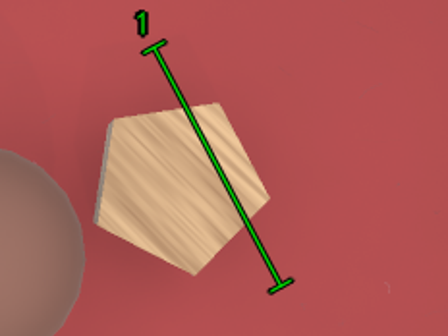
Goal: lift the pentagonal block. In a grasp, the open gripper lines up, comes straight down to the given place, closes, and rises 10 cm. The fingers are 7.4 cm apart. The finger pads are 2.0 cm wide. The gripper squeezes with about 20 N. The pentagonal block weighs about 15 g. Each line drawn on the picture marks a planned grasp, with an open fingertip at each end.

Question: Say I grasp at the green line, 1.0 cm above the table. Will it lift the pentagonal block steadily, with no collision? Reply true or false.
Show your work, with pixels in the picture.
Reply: Open fingertips: (154, 47) and (280, 285)
Way in: clear.
The fingers overlap it by 0.8 cm from their tips.
Width at the pads: 3.8 cm
Once gripped, the pads press on it about 20° from head-on.
Weight: about 15 g
Center of mass: (172, 183), 1.3 cm horizontally from the middle of where it's gripped
The pads can hold that.
Answer: true
